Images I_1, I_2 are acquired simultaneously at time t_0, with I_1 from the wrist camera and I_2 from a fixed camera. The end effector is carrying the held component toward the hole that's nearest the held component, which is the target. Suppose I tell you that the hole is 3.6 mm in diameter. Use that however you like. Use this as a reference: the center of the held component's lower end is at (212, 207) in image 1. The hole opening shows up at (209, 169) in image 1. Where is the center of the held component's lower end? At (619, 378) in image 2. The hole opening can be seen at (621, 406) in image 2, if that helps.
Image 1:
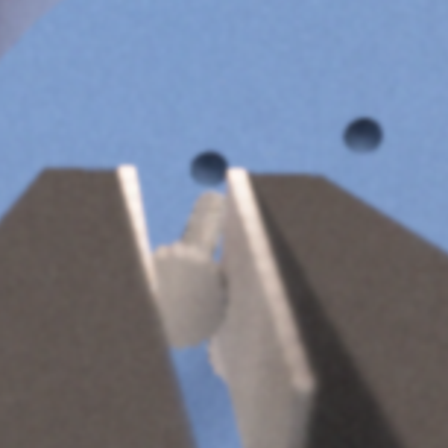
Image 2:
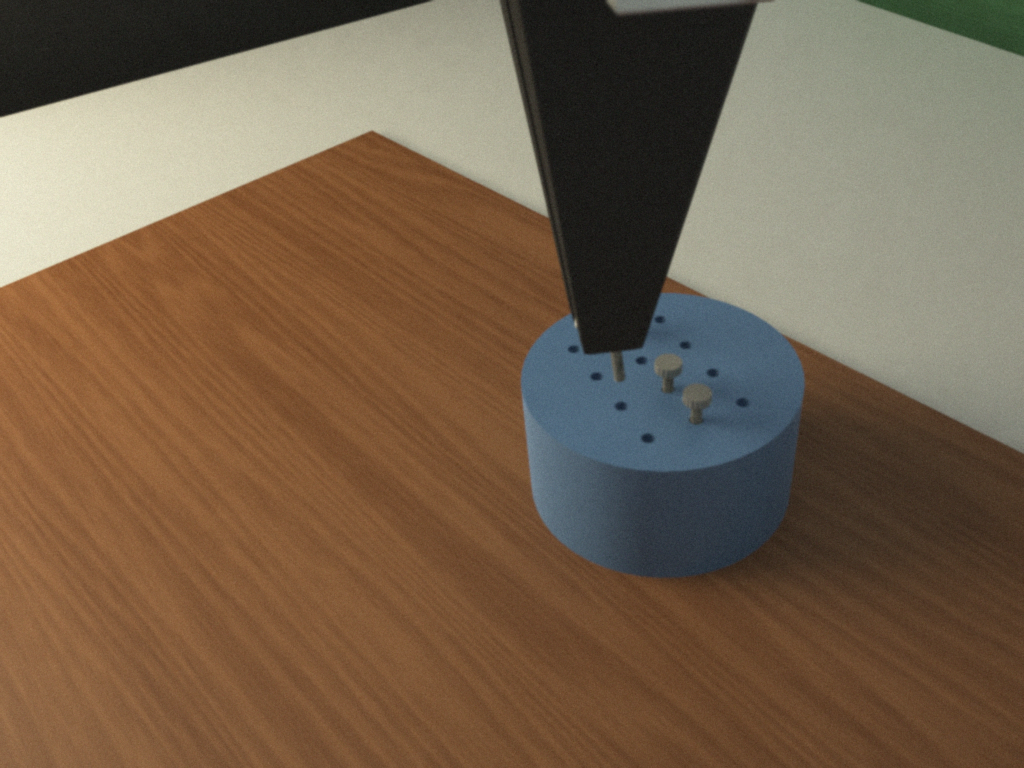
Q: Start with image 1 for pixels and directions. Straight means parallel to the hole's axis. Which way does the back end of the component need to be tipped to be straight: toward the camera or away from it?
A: The back end needs to be tipped away from the camera.

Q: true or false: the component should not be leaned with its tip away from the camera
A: true

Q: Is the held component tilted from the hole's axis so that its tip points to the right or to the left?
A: right

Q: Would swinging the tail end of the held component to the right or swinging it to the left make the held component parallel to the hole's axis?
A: right

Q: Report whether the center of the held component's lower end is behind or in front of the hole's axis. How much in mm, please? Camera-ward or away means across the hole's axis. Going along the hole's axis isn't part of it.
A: in front, 0.4 mm
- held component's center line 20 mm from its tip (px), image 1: (183, 282)
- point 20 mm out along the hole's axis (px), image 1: (223, 261)
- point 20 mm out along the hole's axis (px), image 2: (620, 345)
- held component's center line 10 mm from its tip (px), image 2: (616, 352)
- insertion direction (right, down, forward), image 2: [0.09, 0.77, 0.64]
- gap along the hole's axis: 9.8 mm
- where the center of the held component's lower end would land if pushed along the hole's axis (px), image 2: (620, 407)
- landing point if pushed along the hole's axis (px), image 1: (206, 165)

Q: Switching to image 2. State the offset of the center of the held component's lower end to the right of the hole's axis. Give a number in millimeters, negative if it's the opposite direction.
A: -0.3
